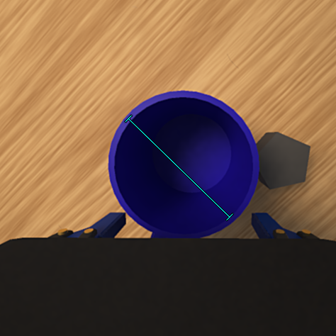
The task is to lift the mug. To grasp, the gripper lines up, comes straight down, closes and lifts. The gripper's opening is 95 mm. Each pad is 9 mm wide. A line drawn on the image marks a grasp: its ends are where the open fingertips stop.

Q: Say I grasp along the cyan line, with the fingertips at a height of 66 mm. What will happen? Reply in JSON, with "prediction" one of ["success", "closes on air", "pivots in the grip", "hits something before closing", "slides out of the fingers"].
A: {"prediction": "success"}
